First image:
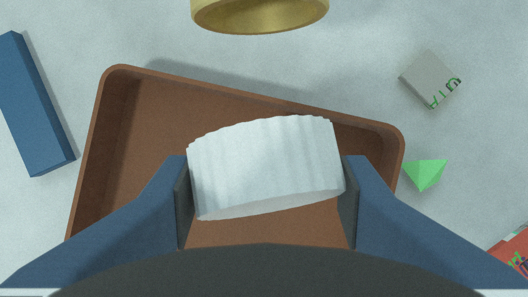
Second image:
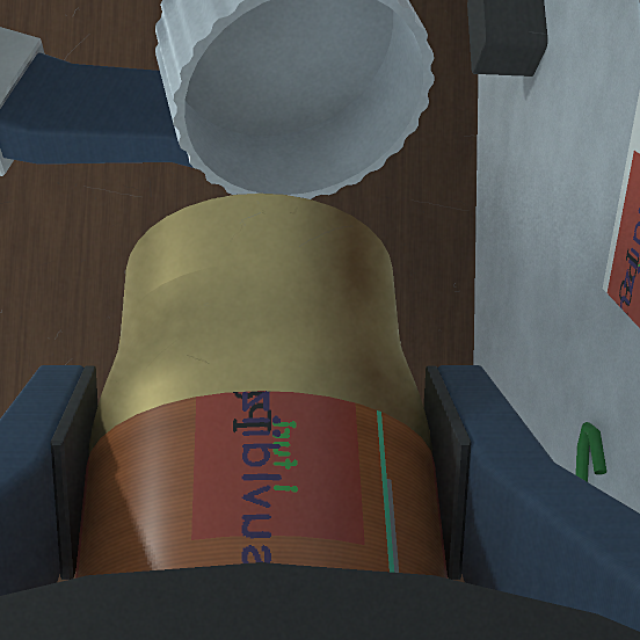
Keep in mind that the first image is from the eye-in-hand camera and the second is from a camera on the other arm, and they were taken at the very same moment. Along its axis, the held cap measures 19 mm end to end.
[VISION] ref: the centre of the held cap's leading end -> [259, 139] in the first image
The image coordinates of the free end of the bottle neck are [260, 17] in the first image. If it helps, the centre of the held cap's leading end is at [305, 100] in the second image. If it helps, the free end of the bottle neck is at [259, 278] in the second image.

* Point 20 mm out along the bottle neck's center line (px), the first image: [265, 90]
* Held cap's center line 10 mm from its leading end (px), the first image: [266, 173]
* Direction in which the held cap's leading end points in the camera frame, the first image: [-0.18, -0.96, 0.22]
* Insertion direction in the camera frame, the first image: [-0.07, -1.00, 0.01]
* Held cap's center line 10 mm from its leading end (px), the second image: [291, 64]
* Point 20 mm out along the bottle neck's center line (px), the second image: [258, 173]
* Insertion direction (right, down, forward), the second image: [0.01, 0.83, -0.56]
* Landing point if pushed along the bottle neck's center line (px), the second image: [312, 267]
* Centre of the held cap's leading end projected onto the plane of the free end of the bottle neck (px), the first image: [252, 25]
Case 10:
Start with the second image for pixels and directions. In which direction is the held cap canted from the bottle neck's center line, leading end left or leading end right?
Right
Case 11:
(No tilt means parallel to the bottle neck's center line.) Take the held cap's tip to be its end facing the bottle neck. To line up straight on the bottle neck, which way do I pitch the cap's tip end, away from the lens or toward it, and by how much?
Away from the lens, 6°
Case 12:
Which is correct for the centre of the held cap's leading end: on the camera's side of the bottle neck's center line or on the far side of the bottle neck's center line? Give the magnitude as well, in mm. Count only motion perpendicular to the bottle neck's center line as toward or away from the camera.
2 mm to the camera's side
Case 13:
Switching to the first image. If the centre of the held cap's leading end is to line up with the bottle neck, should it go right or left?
Right
